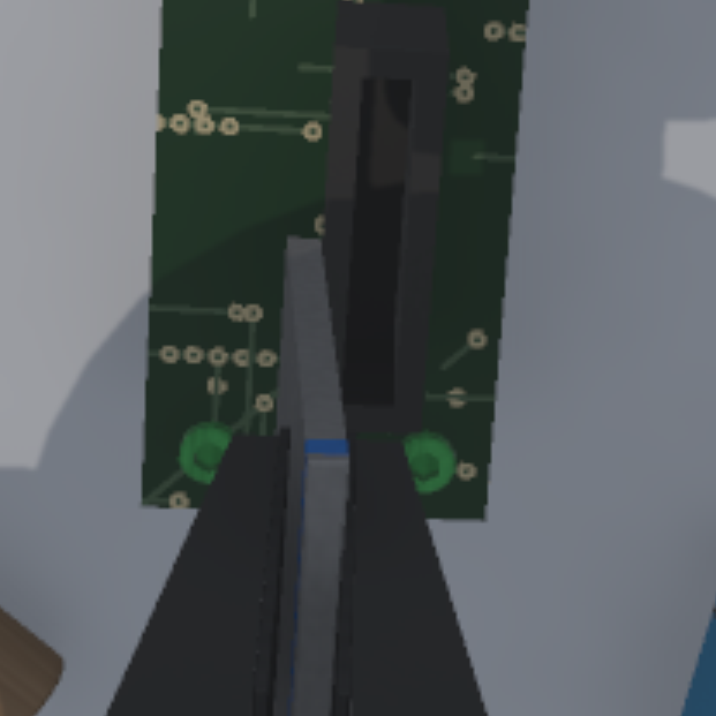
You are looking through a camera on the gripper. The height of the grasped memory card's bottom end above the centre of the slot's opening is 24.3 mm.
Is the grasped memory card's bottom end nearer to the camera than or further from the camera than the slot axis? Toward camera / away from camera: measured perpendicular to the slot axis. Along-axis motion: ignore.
further

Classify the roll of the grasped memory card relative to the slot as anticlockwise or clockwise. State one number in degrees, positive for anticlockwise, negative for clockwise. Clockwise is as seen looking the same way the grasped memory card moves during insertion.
0

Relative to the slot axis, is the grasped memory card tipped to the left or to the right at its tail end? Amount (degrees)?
4° right

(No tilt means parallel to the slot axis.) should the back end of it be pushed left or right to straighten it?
left
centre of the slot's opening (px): (378, 245)
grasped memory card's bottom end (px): (293, 411)
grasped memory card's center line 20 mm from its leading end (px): (305, 562)
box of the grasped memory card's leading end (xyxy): [266, 236, 320, 579]
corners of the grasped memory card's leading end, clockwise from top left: (286, 236), (320, 237), (299, 579), (266, 579)
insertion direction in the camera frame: [-0.07, -0.26, 0.96]
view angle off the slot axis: 20°
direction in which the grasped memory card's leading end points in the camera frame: [-0.15, -0.27, 0.95]
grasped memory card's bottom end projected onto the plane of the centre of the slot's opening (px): (305, 275)
